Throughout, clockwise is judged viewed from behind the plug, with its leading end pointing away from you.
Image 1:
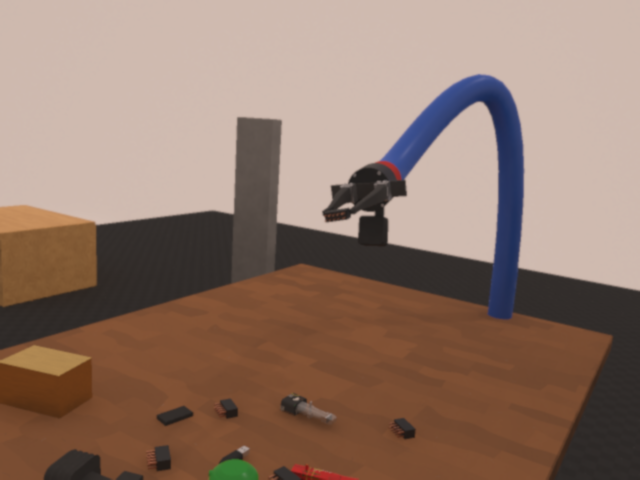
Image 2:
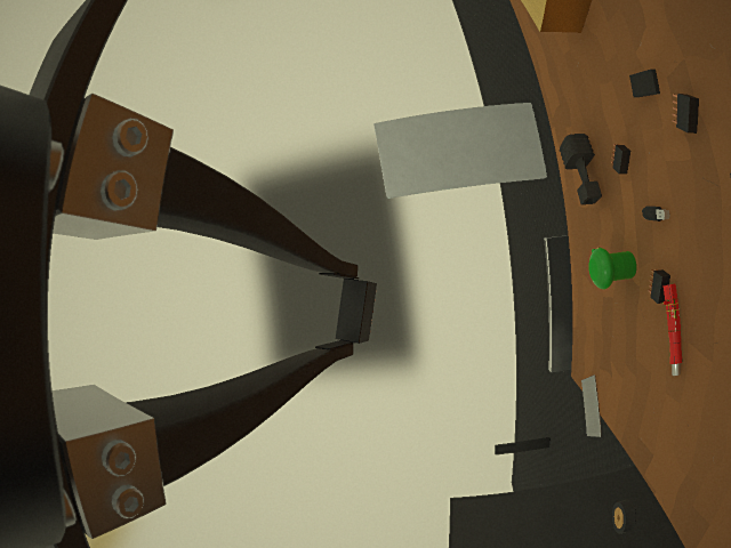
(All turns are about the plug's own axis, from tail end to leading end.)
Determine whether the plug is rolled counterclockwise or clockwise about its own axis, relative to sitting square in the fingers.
Clockwise
